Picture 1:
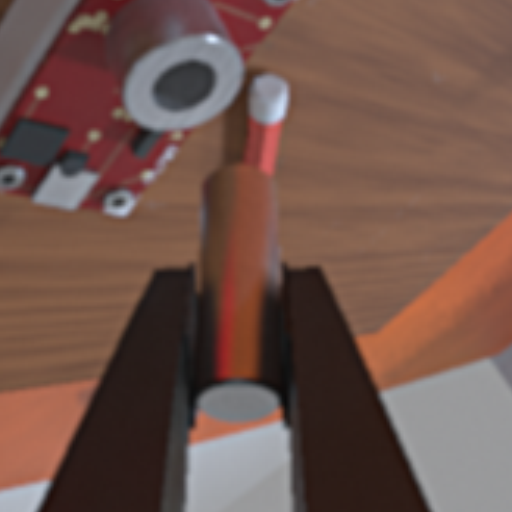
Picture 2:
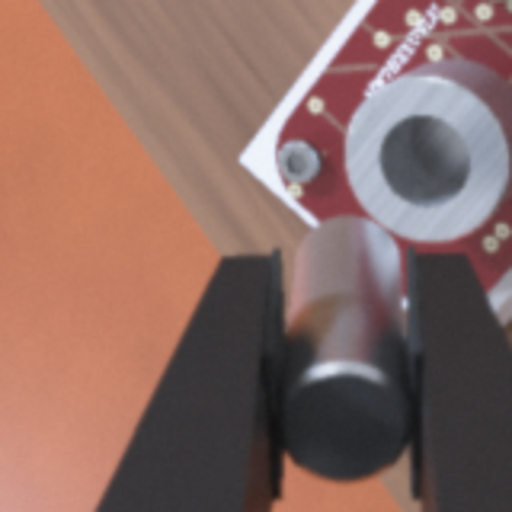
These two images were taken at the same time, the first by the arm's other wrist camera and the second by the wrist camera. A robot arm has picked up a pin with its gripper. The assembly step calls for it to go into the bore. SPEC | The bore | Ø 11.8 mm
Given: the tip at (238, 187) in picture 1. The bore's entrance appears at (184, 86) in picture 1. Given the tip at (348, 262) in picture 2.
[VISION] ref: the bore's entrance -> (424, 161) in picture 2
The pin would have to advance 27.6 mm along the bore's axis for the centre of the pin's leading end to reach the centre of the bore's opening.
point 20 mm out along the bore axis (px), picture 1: (223, 171)
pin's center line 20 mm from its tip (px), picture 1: (238, 298)
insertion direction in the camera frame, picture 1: [-0.33, -0.72, 0.61]
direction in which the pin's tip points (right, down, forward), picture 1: [0.01, -0.73, 0.68]
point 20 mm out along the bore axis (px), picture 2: (370, 201)
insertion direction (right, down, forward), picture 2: [0.37, -0.20, 0.91]
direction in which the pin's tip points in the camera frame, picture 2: [0.03, -0.27, 0.96]
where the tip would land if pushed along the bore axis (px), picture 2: (424, 198)
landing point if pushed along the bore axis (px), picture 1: (182, 66)
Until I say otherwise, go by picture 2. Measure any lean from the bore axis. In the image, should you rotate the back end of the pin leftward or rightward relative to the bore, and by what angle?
Leftward, 20°
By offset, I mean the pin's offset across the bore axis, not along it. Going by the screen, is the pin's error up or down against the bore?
The error is down on the screen.
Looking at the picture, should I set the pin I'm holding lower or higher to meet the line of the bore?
higher
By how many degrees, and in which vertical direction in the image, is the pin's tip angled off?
3° up
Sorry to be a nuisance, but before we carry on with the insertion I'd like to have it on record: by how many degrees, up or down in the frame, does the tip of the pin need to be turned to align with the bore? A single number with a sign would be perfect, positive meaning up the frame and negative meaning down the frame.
-3°
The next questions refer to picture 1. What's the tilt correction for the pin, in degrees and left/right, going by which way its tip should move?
18° left
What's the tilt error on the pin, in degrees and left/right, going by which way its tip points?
18° right
